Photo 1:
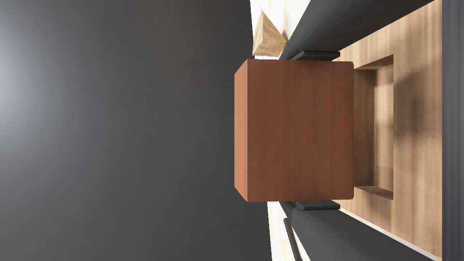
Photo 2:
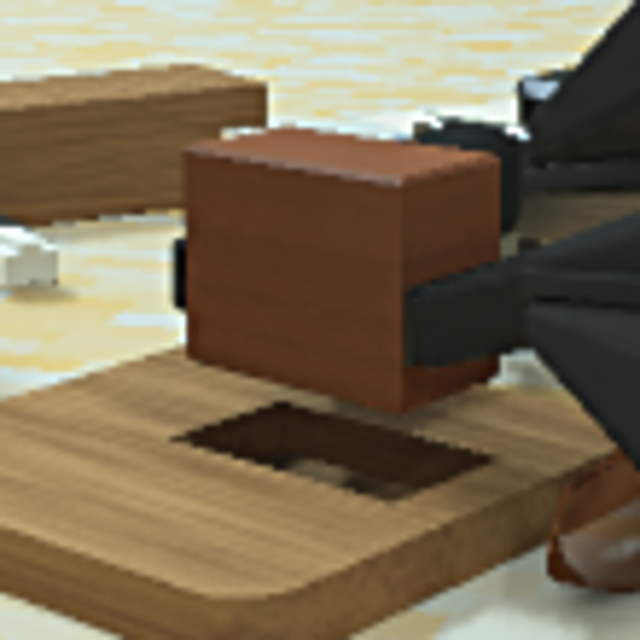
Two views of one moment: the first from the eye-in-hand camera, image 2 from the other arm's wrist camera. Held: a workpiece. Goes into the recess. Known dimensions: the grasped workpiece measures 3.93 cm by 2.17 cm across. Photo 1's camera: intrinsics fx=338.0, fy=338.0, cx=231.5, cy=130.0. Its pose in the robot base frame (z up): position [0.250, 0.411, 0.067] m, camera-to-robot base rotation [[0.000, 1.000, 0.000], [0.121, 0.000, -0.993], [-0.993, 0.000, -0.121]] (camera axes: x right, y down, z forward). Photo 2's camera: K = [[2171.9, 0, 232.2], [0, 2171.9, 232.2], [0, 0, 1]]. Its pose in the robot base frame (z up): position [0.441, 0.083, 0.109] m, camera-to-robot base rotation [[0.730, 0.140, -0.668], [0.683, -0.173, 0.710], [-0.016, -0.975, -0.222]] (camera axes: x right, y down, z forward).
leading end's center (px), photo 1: [338, 130]
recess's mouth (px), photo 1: [370, 127]
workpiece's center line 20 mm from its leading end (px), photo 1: [277, 130]
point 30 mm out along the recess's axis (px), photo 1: [280, 127]
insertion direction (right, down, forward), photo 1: [0.99, 0.00, 0.12]
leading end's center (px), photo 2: [340, 372]
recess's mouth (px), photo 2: [332, 448]
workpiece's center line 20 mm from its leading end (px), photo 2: [339, 234]
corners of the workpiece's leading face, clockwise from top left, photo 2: [195, 363], [288, 335], [490, 381], [399, 415]
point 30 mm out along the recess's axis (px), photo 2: [330, 243]
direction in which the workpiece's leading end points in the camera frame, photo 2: [0.02, 0.98, 0.22]
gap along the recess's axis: 11 mm
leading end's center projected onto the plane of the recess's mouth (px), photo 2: [340, 448]
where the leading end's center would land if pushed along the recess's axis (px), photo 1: [372, 130]
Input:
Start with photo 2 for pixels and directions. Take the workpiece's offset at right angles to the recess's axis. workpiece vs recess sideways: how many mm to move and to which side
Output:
1 mm, left
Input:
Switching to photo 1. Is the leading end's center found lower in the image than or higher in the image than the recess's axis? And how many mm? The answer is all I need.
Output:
lower, 1 mm
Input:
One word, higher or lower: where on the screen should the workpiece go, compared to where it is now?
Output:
higher
